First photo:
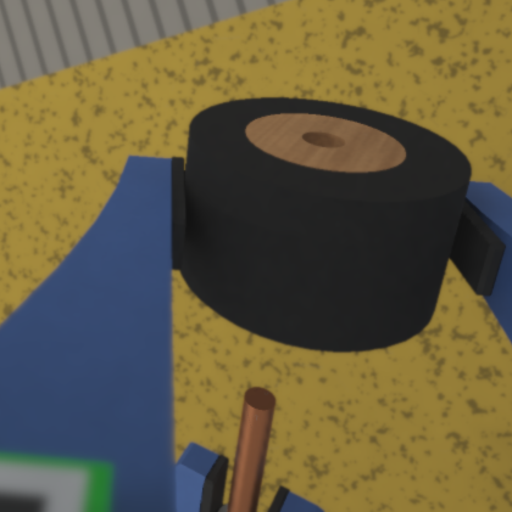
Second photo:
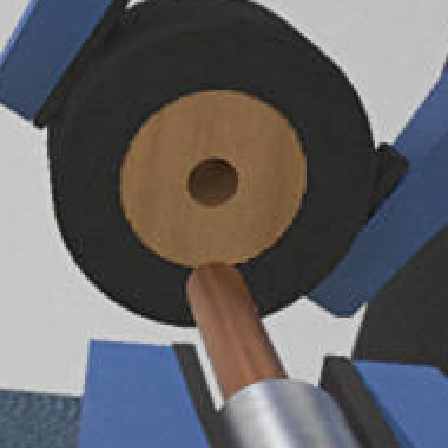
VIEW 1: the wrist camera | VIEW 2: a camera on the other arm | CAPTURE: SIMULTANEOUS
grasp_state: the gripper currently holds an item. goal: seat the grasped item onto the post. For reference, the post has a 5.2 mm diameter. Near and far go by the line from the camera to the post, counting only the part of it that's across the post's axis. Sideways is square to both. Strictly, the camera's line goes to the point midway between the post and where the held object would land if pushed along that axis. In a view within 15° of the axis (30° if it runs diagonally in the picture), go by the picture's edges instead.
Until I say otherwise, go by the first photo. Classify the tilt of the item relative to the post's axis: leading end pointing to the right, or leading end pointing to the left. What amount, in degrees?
0°
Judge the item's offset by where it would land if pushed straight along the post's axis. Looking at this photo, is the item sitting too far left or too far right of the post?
It's sitting too far right.
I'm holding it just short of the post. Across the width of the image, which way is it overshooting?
To the right.
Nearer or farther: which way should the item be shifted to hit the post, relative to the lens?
Farther
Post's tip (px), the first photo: (260, 398)
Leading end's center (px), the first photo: (300, 272)
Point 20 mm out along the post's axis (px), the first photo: (276, 296)
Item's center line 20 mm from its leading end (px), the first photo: (322, 144)
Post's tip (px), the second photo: (214, 288)
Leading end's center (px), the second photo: (212, 182)
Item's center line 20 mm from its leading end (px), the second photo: (189, 137)
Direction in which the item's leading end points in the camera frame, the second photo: [-0.04, 0.38, -0.93]
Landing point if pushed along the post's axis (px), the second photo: (256, 267)
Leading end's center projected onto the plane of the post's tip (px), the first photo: (275, 416)
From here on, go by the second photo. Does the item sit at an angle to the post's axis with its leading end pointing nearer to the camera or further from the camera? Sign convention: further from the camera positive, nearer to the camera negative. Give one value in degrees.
0
